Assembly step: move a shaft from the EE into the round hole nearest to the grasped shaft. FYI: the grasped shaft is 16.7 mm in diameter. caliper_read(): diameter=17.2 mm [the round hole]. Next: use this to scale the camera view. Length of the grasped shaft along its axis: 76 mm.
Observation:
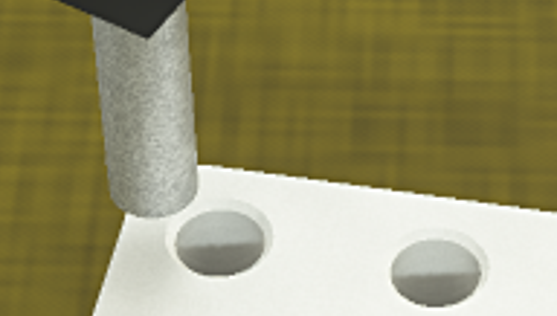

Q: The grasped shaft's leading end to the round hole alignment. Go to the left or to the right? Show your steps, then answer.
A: Bottom at (154, 191), round hole at (219, 237)
Gap along the axis ≈ 10.6 mm
Pushed straight in, it lands at (157, 229)
Its miss has a component of 61.0 px to the left
Scale that way ≈ 5.31 px/mm
Offset = 61.0 / 5.31 = 11.5 mm
Answer: Right
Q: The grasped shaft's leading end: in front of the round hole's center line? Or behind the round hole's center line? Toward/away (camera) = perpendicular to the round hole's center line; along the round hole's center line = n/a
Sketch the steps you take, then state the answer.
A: Bottom at (154, 191), round hole at (219, 237)
Gap along the axis ≈ 10.6 mm
Pushed straight in, it lands at (157, 229)
Its miss has a component of 12.9 px away from the viewer
Scale that way ≈ 3.91 px/mm
Offset = 12.9 / 3.91 = 3.3 mm
Answer: Behind
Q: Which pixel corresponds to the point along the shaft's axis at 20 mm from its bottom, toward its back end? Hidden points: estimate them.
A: (147, 116)
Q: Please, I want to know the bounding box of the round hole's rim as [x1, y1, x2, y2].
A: [174, 204, 264, 271]
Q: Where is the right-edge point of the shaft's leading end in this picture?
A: (191, 188)
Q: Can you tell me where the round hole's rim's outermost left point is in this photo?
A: (174, 240)
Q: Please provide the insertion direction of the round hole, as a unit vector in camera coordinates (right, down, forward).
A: [-0.03, 0.65, 0.76]
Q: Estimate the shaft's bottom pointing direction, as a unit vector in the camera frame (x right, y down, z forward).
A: [-0.03, 0.65, 0.76]
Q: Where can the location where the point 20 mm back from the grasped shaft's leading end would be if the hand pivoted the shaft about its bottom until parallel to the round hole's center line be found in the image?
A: (147, 116)
